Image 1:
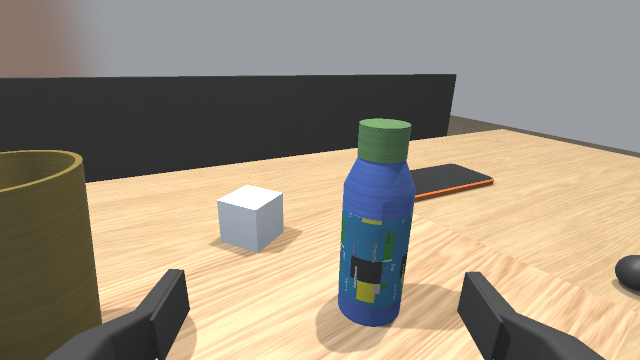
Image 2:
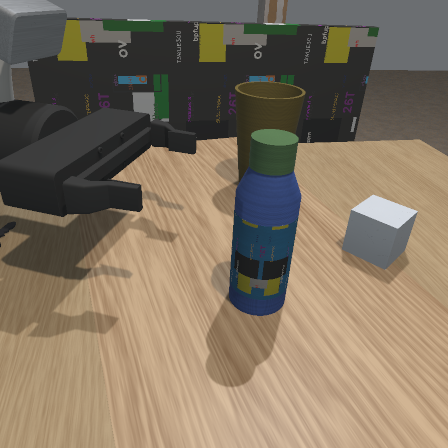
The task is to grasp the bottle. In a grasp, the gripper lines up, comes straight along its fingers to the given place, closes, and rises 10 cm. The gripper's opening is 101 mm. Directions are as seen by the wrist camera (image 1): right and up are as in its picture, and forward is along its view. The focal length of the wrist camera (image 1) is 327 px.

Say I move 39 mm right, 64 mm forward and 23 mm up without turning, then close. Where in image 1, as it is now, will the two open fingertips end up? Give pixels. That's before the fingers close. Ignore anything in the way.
[302, 210] and [480, 212]

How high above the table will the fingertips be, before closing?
76 mm

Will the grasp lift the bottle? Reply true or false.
false

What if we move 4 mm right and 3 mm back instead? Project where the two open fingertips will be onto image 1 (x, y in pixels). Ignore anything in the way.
[194, 292] and [474, 294]

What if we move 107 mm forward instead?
[249, 237] and [394, 239]

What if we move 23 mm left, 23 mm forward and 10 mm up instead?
[155, 249] and [385, 251]
